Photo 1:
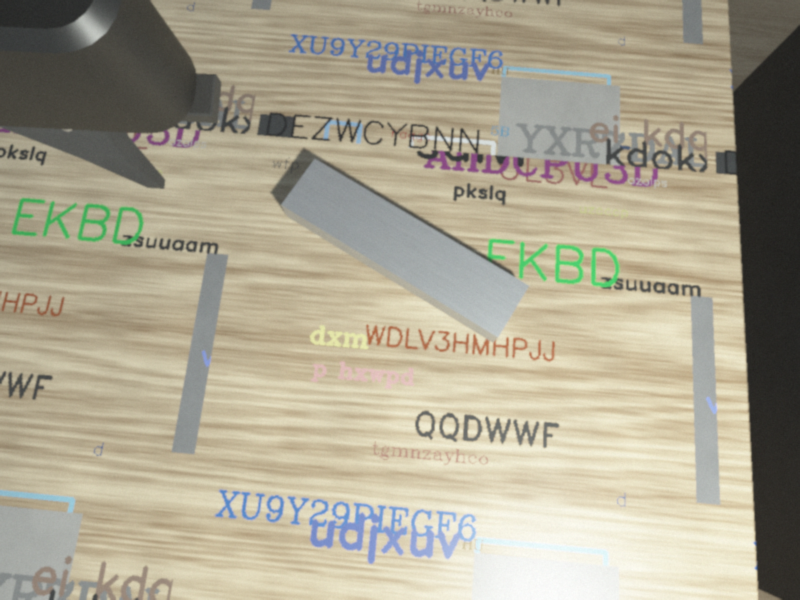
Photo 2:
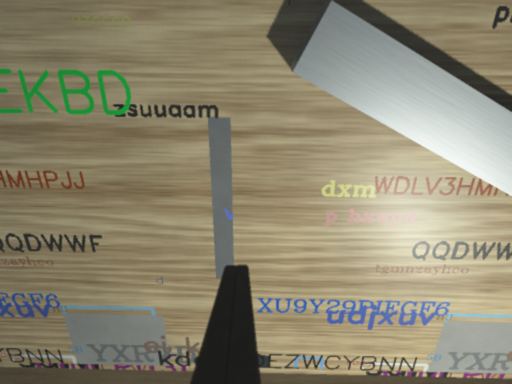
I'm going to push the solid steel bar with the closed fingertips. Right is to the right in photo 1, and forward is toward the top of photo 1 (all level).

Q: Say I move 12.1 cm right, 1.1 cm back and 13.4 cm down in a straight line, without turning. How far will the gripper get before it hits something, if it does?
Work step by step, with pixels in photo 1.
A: Path of the gripper's tip: (157, 184) to (407, 279)
Height above the table: 15.2 cm to 1.8 cm
After 17.4 cm, a finger hits the solid steel bar at (403, 279).
Answer: About 17.4 cm
